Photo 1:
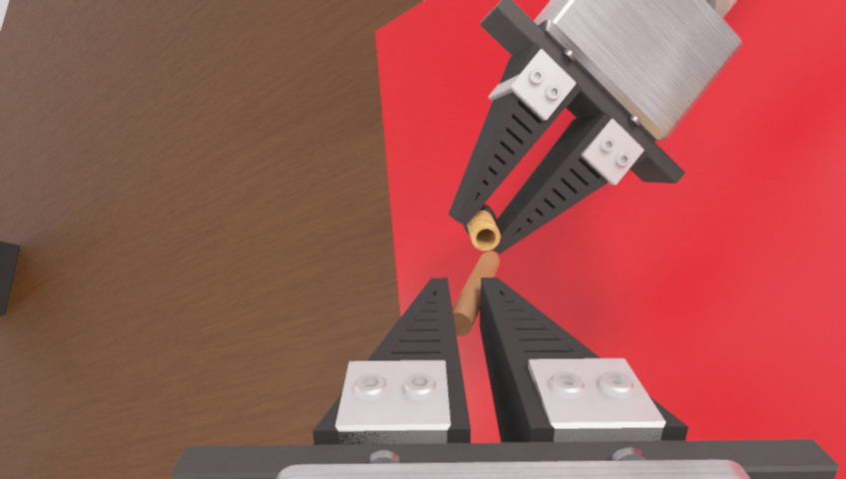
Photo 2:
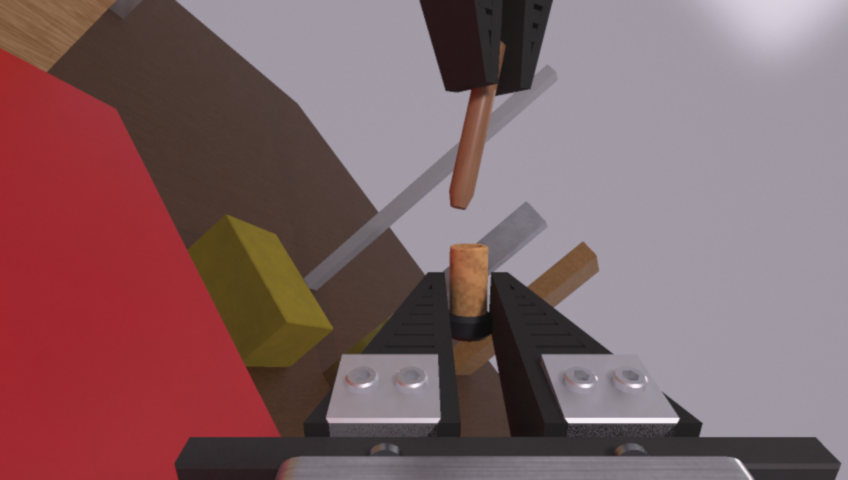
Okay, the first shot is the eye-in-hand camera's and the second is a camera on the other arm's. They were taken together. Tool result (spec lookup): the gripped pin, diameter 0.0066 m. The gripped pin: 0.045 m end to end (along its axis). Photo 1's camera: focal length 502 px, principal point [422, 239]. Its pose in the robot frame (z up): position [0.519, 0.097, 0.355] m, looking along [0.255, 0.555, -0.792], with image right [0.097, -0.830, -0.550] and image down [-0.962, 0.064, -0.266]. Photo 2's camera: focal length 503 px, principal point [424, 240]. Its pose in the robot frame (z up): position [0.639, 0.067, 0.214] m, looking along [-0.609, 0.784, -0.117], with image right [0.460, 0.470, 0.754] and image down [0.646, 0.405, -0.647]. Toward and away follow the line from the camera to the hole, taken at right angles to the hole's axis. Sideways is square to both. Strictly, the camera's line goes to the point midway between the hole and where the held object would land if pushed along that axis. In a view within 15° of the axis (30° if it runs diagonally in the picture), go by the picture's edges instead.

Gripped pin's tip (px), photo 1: [491, 257]
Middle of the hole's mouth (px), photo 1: [485, 238]
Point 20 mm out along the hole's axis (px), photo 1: [494, 259]
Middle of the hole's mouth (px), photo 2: [469, 245]
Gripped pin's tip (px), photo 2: [458, 207]
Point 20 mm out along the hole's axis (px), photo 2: [469, 168]
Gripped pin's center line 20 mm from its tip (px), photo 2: [474, 134]
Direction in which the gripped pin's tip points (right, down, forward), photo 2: [-0.22, 0.97, -0.09]
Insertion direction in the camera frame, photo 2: [0.00, 0.99, 0.14]
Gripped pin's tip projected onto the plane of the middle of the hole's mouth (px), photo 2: [457, 244]
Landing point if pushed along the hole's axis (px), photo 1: [487, 246]
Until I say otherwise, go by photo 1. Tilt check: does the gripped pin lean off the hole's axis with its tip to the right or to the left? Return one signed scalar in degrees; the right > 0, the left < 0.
17.3
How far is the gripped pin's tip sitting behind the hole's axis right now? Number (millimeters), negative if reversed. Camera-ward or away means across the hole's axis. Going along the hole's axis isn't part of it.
3.4
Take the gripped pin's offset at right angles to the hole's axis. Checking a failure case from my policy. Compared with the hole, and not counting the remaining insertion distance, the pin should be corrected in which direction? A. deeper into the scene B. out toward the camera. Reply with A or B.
B
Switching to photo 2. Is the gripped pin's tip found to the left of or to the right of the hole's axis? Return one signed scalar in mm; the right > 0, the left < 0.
-2.9
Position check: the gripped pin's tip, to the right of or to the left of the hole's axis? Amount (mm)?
2.9 mm left
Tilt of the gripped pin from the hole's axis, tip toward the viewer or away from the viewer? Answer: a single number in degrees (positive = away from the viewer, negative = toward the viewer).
-14.1
